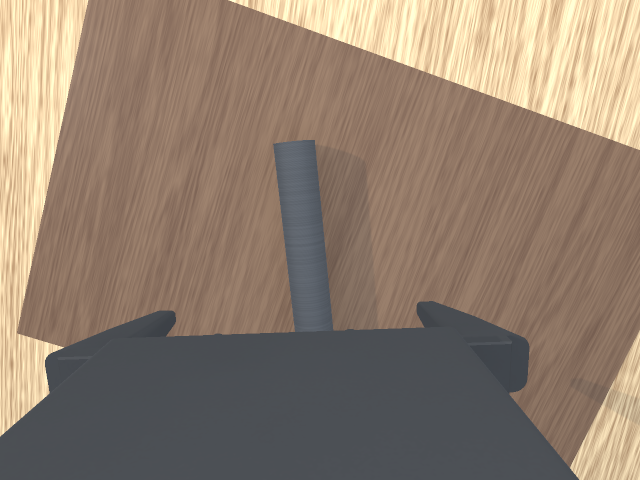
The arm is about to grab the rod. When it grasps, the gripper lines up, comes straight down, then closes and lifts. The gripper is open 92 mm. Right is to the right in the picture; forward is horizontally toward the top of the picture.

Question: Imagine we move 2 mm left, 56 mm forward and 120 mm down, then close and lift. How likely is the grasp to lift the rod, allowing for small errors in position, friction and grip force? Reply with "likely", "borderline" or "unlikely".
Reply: likely

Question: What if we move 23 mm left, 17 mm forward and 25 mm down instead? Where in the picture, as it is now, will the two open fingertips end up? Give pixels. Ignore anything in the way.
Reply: [138, 259] and [351, 252]

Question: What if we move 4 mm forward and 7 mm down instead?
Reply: [180, 300] and [413, 292]

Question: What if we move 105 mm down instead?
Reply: [231, 255] and [377, 250]

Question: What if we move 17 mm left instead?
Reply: [130, 317] and [371, 308]
